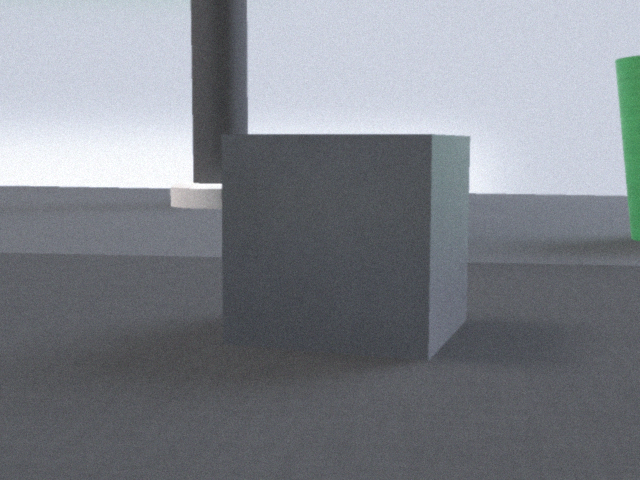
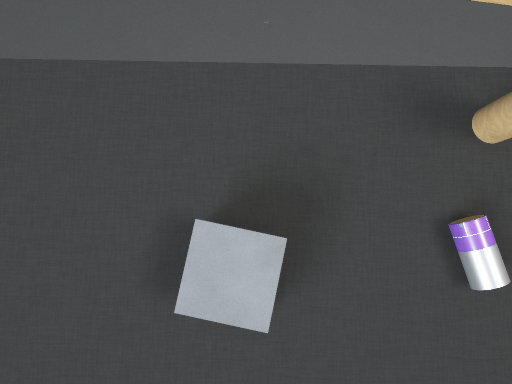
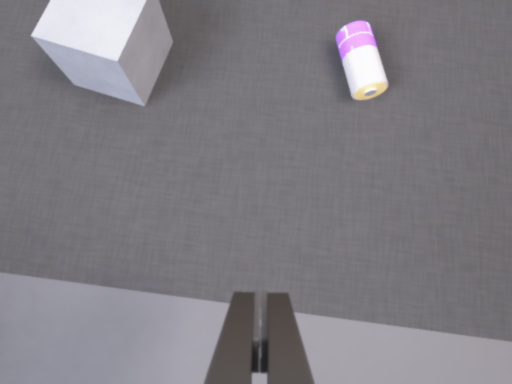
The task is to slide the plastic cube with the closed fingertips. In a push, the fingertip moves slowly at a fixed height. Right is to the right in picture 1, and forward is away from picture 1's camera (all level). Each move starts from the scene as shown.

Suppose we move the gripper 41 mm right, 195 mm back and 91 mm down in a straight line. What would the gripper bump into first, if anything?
Nothing

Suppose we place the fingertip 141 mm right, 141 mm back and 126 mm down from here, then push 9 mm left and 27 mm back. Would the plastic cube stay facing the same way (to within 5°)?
No.
